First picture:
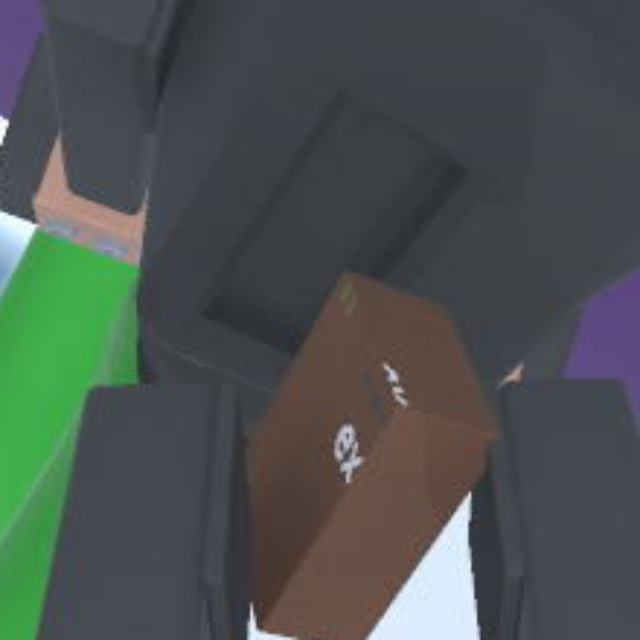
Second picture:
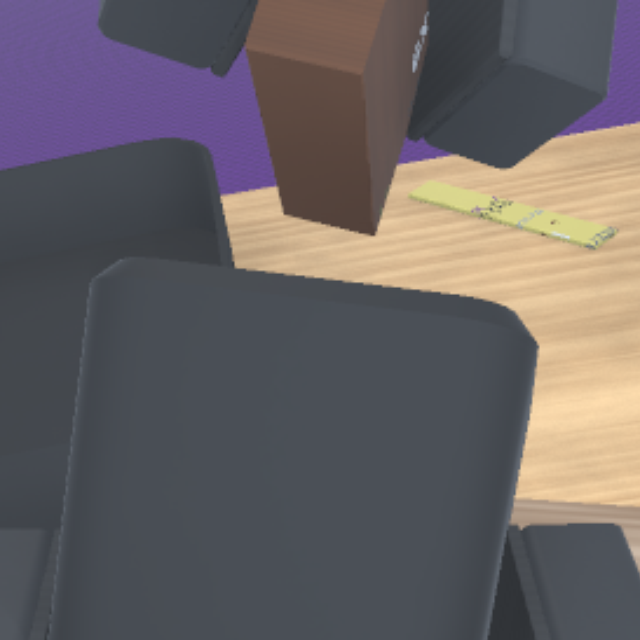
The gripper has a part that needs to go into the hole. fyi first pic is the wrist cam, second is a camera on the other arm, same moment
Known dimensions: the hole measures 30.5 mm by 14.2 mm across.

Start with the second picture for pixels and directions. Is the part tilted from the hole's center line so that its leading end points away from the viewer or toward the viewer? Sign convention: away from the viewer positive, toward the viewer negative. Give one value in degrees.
-11
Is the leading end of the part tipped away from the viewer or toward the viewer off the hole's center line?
toward
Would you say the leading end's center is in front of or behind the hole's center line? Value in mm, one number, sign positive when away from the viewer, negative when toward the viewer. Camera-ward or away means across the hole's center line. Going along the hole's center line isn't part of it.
-4.6
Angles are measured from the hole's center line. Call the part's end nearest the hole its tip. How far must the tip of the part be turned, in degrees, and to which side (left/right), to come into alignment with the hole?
9 degrees, right
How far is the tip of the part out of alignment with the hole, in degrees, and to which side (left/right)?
9 degrees, left
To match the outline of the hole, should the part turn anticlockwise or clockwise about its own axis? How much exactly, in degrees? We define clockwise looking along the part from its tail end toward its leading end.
clockwise, 2°
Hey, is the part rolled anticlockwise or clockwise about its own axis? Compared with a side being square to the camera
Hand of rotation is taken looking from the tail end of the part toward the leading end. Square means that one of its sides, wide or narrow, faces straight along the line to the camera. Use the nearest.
clockwise
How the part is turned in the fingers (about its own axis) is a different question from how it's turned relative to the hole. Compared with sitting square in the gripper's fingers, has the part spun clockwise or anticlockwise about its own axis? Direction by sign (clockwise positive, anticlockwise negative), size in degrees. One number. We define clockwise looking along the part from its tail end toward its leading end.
29
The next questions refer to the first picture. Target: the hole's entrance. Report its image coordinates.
(329, 259)
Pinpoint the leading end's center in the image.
(329, 399)
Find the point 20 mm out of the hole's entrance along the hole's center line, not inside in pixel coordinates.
(330, 399)
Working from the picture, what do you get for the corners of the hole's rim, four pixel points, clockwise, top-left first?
(347, 115), (471, 183), (314, 377), (201, 328)
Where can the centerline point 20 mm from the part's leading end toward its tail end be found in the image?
(375, 534)
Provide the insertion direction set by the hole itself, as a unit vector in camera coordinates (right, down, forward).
[-0.04, -0.81, 0.58]
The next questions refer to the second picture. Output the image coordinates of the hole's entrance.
(280, 319)
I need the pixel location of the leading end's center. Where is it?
(317, 154)
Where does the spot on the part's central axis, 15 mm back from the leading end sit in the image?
(360, 15)
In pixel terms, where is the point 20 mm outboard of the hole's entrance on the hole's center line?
(310, 119)
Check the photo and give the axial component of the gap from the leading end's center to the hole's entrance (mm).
15.3 mm
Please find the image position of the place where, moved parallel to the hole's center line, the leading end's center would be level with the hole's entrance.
(293, 312)
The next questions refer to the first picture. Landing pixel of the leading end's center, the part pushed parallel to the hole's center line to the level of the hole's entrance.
(328, 295)
